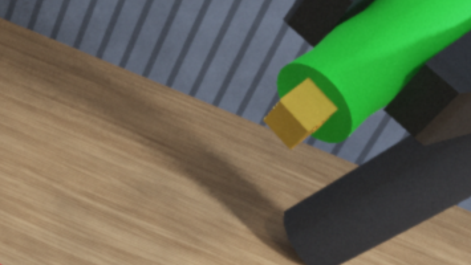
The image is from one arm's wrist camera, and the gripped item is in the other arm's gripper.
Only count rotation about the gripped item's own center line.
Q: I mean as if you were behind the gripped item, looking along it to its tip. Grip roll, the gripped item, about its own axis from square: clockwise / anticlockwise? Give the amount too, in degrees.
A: 7° anticlockwise

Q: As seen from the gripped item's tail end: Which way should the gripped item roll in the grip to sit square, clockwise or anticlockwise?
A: clockwise
